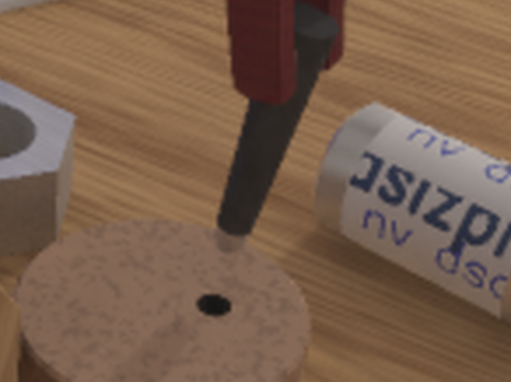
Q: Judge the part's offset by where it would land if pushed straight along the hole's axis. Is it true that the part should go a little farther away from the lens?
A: No
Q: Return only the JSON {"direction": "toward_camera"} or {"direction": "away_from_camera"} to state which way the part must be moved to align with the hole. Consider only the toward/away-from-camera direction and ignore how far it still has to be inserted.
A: {"direction": "toward_camera"}
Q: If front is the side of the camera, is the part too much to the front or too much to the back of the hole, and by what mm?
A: Too much to the back, 4.8 mm.
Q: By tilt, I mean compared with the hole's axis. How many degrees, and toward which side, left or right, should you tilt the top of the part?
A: 9 degrees, left
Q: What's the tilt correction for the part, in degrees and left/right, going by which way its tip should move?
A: 9° right
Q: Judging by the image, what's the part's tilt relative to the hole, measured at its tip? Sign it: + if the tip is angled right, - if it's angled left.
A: -9°
